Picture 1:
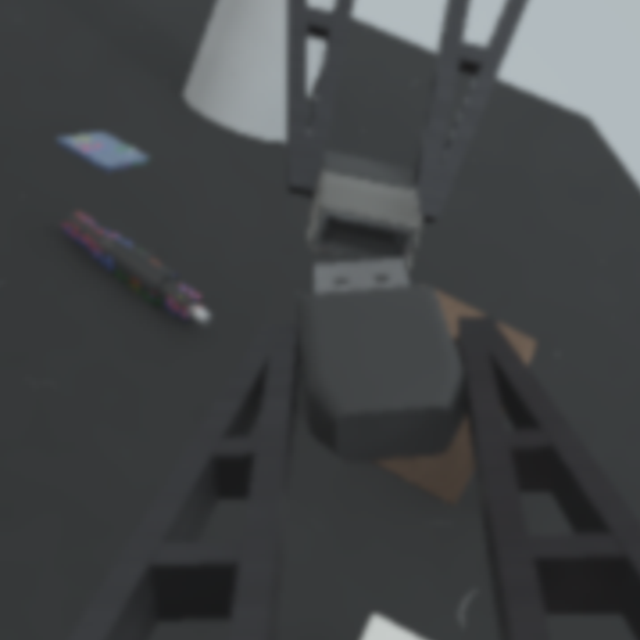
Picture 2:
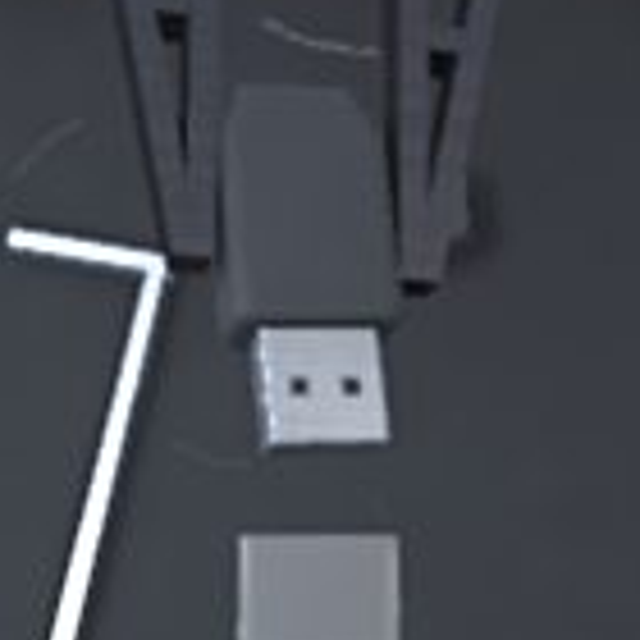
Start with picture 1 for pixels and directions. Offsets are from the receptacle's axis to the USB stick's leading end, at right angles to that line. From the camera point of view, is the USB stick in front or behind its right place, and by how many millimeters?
Behind, 1 mm

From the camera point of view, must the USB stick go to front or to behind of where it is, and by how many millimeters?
To front, 1 mm

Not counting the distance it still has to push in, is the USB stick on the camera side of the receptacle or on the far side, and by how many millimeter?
On the far side, 1 mm.

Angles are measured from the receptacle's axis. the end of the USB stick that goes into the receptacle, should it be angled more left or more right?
right

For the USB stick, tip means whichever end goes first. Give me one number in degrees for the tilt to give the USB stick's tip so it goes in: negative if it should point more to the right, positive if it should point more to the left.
-6°

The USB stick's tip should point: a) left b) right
b

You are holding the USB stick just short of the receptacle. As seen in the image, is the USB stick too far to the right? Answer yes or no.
No

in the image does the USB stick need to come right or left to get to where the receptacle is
right

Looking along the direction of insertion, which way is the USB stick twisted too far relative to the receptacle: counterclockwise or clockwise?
counterclockwise
